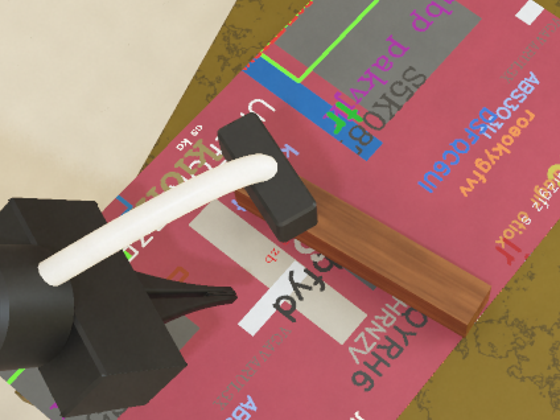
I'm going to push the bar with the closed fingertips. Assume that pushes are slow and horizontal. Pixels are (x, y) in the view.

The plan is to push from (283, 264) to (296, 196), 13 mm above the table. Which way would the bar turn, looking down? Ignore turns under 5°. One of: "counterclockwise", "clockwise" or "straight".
clockwise
